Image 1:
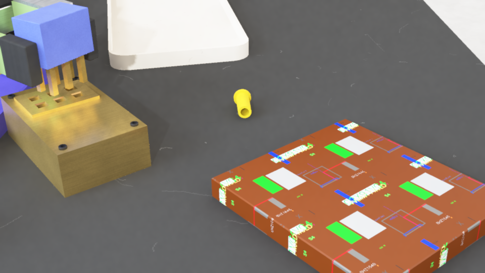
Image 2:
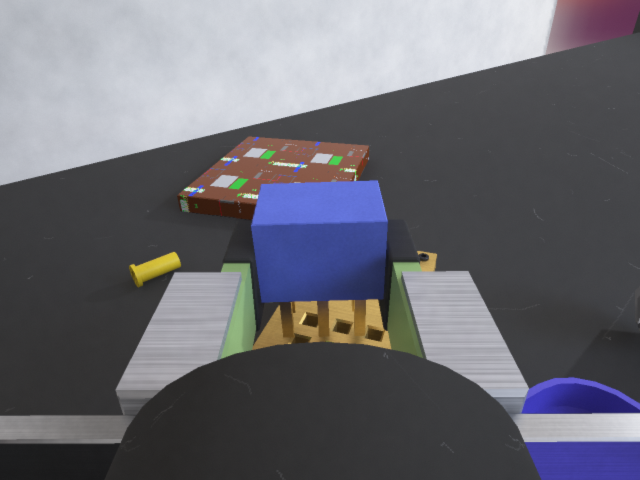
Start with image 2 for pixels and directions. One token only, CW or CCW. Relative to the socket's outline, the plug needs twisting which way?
CW
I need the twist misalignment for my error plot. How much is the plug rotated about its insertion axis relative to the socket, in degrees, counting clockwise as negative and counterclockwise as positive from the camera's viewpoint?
19°
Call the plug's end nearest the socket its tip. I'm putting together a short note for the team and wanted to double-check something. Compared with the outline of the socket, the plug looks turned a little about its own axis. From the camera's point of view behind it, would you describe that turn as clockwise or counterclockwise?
Counterclockwise
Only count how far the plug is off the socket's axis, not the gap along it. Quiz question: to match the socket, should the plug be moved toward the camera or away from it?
Toward it
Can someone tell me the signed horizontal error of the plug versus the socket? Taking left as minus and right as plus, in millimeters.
-4.5 mm
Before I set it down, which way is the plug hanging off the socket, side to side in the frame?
Left
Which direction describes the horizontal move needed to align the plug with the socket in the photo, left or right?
Right
